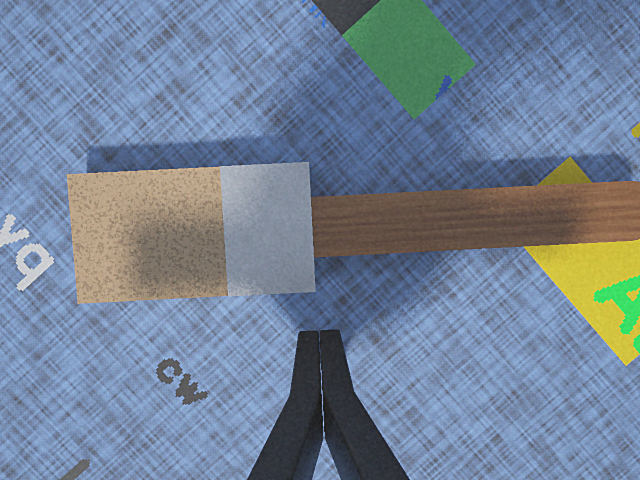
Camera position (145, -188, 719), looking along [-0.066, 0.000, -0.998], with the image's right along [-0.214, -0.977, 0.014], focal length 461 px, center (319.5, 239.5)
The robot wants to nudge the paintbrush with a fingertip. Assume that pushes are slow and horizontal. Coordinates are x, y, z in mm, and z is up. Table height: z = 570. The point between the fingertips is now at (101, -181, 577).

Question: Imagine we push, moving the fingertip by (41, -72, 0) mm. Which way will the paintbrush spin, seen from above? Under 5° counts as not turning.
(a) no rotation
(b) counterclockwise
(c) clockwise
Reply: b

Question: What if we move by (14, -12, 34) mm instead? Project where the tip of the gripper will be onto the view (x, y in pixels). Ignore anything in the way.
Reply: (356, 329)

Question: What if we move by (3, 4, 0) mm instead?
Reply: (304, 348)
